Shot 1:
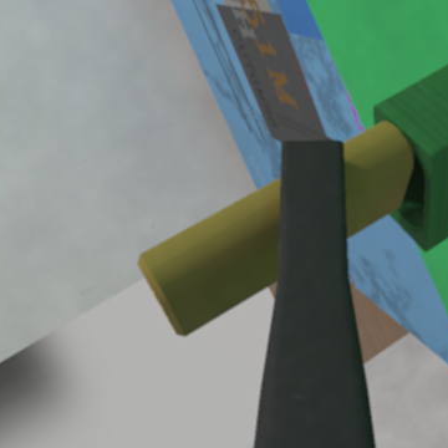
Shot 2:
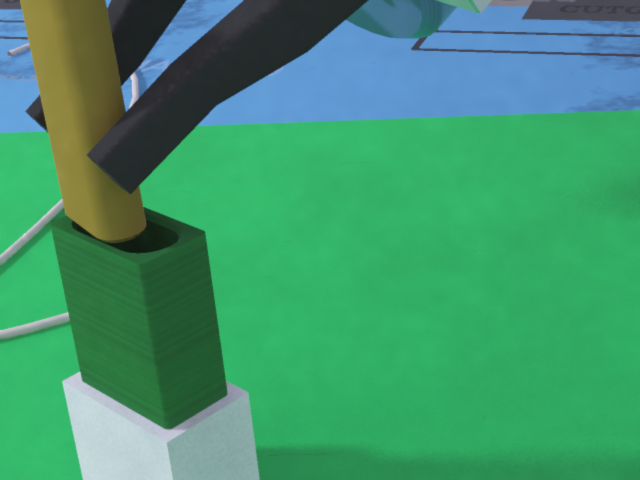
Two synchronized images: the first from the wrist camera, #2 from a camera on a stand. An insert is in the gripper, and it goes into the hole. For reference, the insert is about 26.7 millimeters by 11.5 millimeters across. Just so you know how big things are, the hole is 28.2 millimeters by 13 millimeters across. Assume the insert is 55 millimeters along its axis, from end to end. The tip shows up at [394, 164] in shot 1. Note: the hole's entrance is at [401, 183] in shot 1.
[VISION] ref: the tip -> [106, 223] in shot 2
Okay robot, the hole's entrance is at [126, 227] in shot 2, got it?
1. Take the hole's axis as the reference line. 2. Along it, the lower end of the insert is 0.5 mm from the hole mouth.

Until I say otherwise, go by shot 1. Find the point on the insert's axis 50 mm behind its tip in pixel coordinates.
[180, 287]

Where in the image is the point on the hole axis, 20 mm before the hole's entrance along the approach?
[324, 230]

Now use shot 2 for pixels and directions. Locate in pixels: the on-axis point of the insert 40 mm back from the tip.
[71, 47]

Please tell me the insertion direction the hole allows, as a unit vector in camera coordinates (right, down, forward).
[0.08, 0.89, 0.45]

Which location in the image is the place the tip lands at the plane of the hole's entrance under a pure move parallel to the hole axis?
[106, 225]

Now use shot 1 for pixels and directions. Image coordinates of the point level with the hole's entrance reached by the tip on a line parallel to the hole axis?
[396, 163]

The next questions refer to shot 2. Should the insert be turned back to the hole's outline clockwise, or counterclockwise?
counterclockwise

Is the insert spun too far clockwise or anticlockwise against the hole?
clockwise

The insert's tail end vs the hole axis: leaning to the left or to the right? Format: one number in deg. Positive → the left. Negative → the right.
1.0

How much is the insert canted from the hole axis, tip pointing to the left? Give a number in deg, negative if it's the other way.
-1.0

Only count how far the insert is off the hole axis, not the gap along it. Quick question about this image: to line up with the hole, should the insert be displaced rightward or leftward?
It should be displaced rightward.

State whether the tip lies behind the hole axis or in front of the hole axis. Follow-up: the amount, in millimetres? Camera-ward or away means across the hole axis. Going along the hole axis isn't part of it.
behind, 3.2 mm

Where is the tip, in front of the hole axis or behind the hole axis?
behind

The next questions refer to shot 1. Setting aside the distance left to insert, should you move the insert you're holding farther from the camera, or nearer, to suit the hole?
Farther
